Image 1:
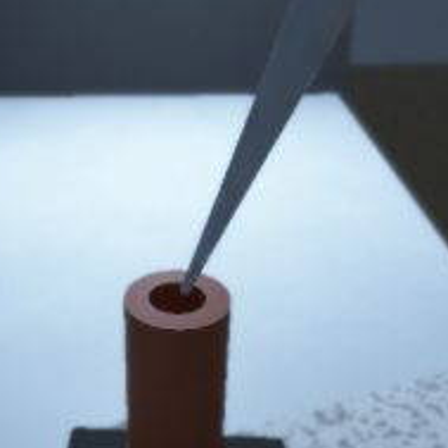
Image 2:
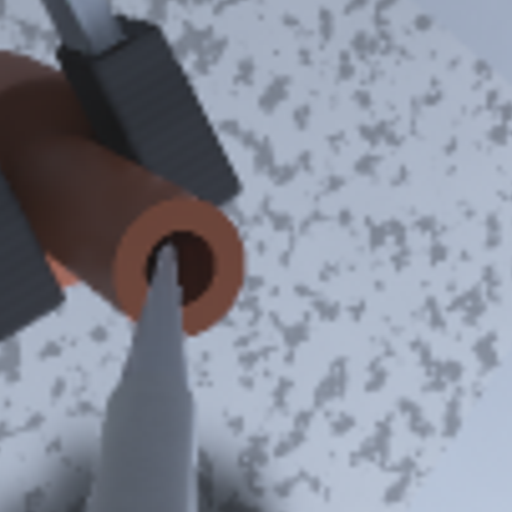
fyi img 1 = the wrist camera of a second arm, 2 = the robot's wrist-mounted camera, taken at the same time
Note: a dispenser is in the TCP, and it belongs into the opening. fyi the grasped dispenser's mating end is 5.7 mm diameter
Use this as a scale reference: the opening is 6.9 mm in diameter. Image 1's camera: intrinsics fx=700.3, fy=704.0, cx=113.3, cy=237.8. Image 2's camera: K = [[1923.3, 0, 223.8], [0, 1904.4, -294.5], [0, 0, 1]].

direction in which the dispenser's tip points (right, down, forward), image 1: [-0.30, 0.77, 0.56]
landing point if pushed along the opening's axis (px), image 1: (184, 312)
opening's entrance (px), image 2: (180, 268)
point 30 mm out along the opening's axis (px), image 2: (303, 348)
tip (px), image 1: (184, 290)
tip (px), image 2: (168, 250)
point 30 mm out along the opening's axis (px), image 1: (181, 43)
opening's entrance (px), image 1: (177, 297)
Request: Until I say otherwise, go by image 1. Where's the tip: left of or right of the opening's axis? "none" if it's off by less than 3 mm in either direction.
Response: none
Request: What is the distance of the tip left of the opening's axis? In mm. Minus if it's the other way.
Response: -0.8
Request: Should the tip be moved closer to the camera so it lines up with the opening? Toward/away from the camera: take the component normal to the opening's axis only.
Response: no
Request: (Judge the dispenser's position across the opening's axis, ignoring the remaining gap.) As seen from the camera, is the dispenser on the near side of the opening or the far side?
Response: near
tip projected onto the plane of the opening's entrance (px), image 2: (158, 244)
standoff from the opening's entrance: 3.0 mm
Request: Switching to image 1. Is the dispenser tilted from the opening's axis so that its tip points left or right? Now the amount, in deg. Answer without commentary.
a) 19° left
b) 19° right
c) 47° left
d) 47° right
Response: a
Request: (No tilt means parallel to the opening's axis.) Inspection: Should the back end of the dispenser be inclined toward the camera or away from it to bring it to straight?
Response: The back end should be inclined 6° away from the camera.
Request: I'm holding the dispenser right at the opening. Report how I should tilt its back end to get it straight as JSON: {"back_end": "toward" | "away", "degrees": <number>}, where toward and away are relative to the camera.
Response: {"back_end": "away", "degrees": 6}
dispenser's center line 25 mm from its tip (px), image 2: (158, 342)
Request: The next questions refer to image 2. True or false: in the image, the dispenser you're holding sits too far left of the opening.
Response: True
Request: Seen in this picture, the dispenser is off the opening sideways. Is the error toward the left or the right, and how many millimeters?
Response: Toward the left, 2.2 mm
